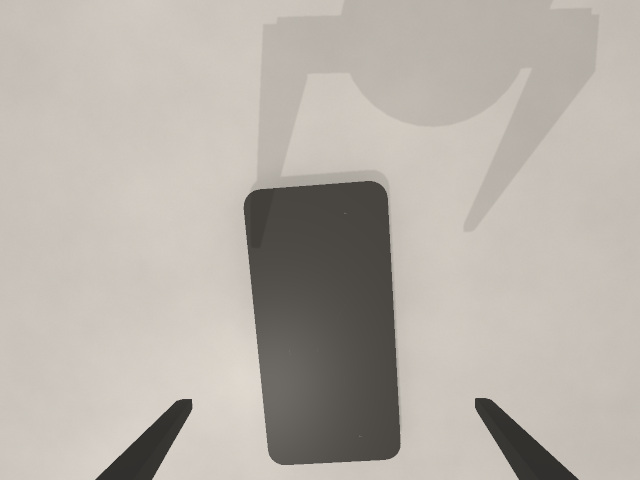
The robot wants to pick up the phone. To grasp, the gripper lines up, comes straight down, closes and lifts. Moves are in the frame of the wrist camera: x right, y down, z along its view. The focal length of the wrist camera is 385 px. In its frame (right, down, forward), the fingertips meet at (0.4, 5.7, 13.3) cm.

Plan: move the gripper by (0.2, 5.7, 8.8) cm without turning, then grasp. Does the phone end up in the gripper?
Yes
